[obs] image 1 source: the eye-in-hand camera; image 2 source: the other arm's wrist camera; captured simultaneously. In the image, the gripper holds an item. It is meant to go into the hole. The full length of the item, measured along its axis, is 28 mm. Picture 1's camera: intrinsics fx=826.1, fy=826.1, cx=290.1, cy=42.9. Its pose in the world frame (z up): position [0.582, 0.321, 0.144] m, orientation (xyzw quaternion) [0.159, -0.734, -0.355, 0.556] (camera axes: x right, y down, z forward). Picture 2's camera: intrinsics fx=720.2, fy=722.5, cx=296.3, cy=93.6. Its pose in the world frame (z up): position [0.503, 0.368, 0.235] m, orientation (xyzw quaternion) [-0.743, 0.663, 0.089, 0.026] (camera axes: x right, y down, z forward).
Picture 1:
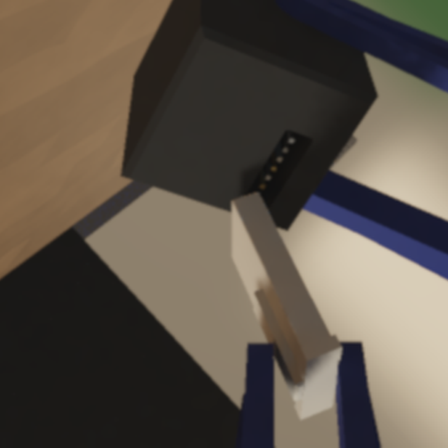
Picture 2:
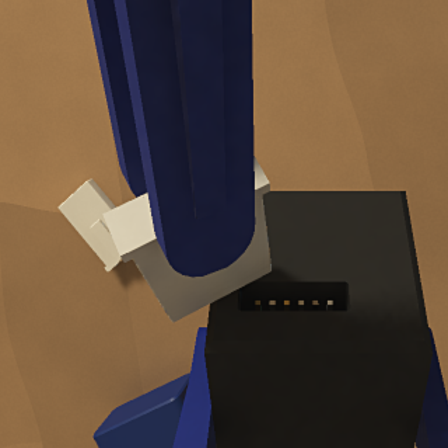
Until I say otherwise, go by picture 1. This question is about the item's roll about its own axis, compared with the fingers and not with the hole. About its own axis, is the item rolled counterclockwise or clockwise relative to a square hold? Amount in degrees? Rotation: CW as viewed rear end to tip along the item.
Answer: clockwise, 3 deg

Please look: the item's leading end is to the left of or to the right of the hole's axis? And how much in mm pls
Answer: left, 6 mm

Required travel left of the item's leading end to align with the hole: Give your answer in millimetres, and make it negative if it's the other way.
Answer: -6

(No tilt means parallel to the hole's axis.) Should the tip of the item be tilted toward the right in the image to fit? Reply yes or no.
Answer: yes

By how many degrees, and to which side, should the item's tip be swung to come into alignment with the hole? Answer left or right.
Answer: 18 degrees, right

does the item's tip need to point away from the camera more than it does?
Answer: yes

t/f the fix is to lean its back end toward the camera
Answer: true

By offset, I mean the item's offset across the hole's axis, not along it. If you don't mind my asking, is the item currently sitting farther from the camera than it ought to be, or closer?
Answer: farther

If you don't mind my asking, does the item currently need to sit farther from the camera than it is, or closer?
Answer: closer

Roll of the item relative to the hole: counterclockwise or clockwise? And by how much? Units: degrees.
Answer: counterclockwise, 28 deg

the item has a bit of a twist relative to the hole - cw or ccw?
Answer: ccw
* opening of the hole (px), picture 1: (277, 170)
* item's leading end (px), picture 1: (244, 224)
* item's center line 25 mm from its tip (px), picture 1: (309, 362)
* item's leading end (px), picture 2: (216, 282)
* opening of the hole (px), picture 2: (293, 295)
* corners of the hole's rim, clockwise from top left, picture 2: (239, 281), (348, 281), (350, 310), (236, 310)
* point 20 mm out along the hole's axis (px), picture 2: (293, 191)
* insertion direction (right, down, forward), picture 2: [0.00, 0.80, 0.60]
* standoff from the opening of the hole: 2 mm
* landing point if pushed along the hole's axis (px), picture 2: (217, 292)
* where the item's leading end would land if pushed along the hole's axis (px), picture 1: (244, 216)

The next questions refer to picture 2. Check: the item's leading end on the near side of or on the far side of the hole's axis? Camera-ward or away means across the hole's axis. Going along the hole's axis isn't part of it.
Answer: far side

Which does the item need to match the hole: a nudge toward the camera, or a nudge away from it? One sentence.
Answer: It needs a nudge toward the camera.
